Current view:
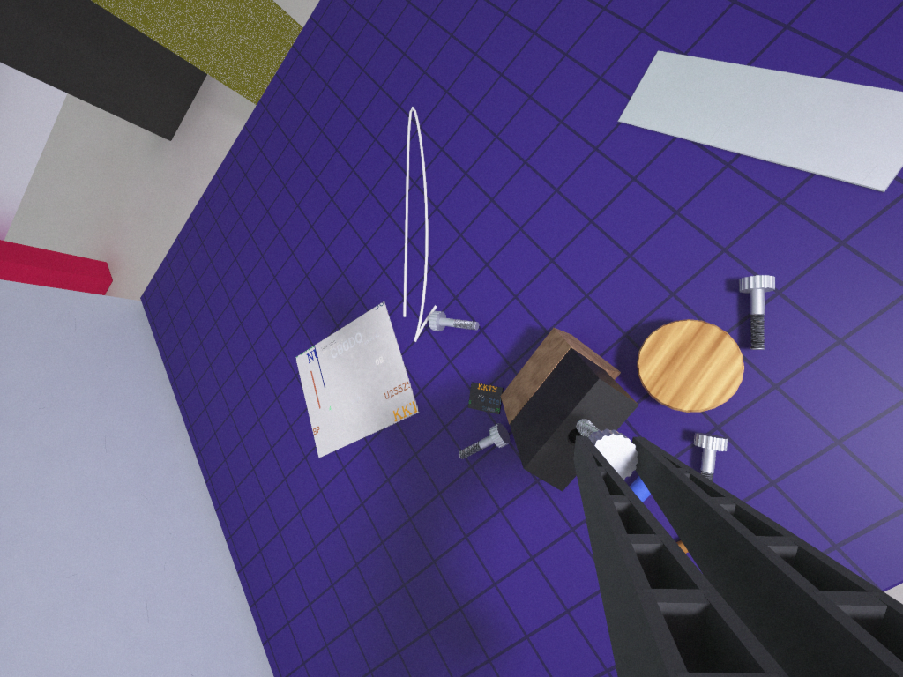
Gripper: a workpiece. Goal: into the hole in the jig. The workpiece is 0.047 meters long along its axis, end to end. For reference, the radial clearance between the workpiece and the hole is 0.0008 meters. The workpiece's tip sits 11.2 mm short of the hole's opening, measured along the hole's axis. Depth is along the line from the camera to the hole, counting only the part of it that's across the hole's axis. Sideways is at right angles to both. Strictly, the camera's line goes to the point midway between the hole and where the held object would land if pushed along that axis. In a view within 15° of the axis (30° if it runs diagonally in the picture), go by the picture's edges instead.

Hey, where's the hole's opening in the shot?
(578, 437)
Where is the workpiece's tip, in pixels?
(583, 426)
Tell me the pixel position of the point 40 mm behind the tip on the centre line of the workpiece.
(608, 451)
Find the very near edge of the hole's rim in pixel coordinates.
(574, 430)
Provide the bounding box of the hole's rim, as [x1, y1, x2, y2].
[569, 429, 586, 445]
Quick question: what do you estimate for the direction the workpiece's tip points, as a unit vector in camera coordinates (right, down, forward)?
[0.07, -0.06, 1.00]
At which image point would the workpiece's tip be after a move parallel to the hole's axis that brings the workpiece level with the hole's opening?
(577, 415)
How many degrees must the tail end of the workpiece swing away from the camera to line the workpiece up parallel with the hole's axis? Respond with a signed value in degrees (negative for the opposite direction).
15
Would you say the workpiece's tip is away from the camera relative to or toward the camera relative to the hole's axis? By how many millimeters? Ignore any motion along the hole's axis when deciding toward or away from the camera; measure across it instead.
Toward, 12 mm
